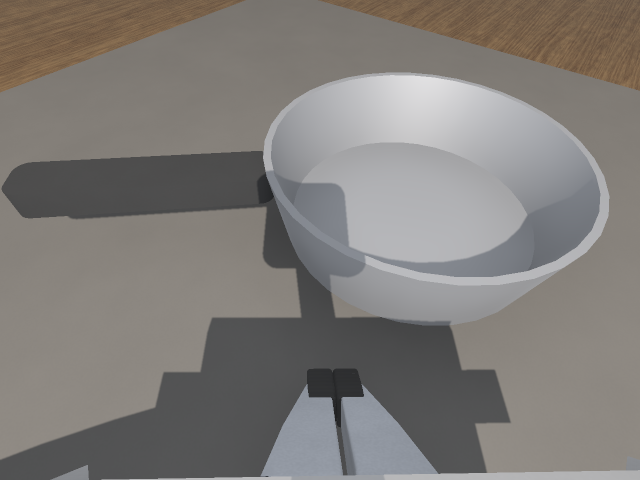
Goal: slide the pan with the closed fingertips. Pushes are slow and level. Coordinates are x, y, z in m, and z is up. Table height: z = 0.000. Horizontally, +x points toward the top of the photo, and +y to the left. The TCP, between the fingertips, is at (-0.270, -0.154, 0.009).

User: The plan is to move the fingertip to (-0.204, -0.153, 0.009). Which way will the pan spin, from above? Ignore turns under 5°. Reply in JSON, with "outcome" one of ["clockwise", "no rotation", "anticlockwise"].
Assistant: {"outcome": "clockwise"}
